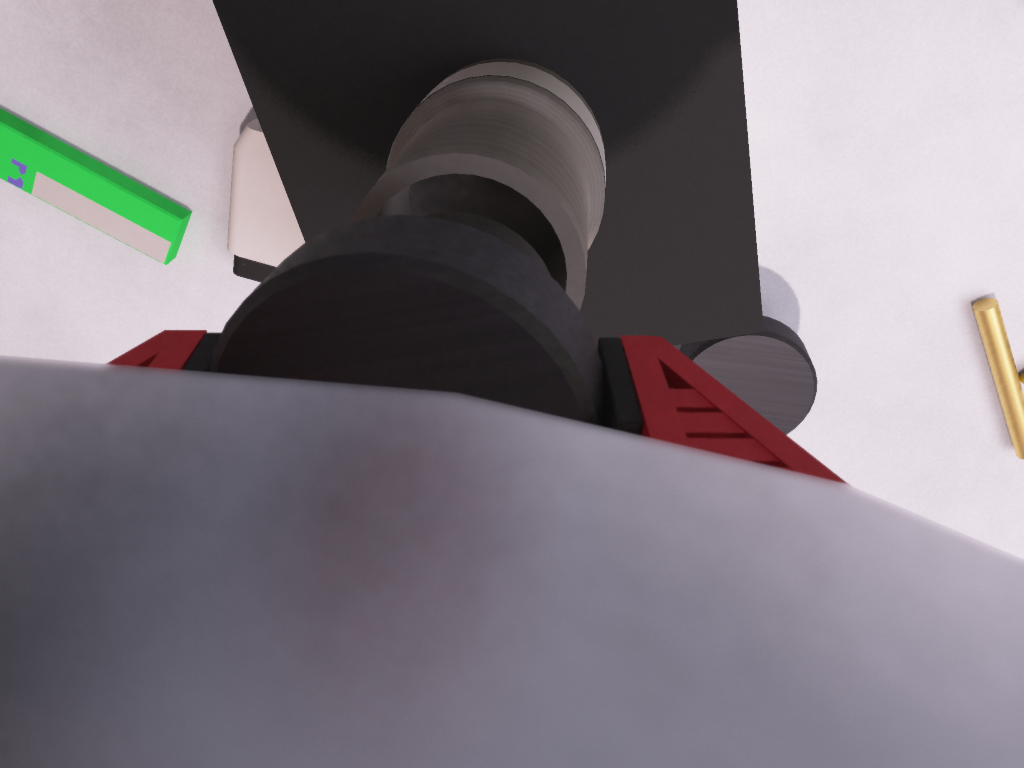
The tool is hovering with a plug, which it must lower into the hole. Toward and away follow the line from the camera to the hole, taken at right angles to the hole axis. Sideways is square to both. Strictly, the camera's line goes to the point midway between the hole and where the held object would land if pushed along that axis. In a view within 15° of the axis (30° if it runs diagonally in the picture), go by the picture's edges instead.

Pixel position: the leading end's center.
(461, 305)
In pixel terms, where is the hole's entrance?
(464, 275)
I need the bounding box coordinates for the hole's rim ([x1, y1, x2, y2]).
[363, 174, 566, 364]
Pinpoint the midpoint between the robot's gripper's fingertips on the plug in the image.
(419, 402)
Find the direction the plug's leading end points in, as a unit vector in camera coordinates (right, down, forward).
[0.13, -0.52, 0.84]
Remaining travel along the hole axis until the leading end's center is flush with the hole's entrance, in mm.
8.4 mm
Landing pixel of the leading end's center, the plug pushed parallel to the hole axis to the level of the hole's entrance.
(471, 277)
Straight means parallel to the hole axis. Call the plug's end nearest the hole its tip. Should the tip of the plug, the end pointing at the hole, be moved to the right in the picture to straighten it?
No
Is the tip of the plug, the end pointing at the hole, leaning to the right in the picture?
Yes
